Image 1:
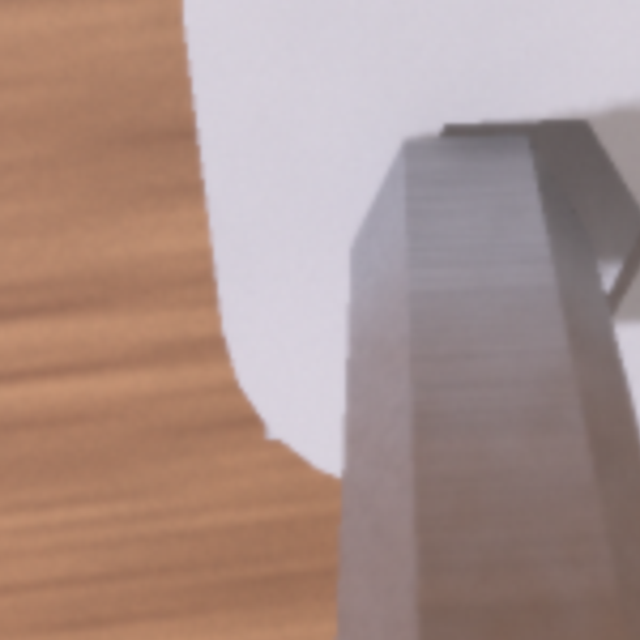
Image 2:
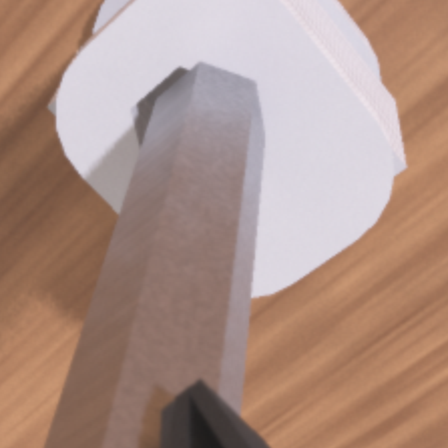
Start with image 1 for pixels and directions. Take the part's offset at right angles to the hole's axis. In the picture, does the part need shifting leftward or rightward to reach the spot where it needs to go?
It needs shifting rightward.

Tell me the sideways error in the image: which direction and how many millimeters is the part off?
Left, 4 mm
